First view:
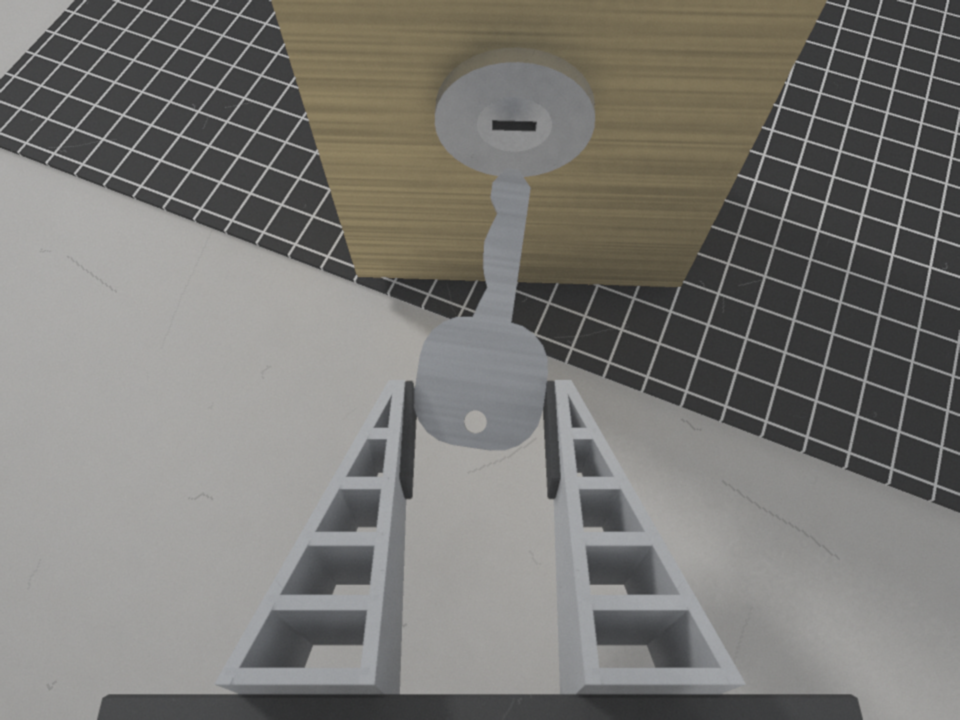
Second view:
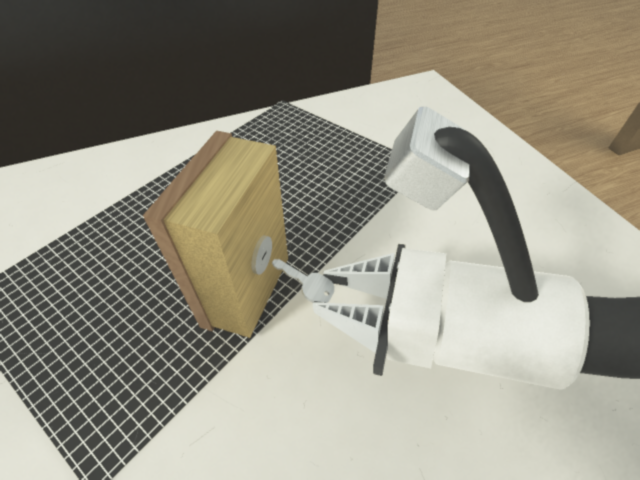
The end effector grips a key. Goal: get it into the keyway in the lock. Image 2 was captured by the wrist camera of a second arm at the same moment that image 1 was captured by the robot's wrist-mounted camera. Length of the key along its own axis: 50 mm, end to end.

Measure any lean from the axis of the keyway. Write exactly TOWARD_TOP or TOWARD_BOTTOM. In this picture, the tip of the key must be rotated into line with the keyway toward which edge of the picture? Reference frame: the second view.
TOWARD_BOTTOM
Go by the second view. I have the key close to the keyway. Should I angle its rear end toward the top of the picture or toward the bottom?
Top
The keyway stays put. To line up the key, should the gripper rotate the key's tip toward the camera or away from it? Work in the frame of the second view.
Rotate the tip 14° away from the camera.
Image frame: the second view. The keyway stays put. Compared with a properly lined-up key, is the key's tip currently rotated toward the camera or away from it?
The tip is rotated 14° toward the camera.
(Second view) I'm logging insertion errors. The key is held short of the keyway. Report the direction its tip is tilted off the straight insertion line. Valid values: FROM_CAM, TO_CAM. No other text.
TO_CAM
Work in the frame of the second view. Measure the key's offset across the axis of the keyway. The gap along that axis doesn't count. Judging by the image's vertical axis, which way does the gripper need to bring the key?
Up
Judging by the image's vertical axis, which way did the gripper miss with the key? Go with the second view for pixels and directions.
Down
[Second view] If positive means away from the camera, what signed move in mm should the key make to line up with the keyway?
-4 mm
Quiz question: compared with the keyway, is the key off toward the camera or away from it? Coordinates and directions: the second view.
Away from it
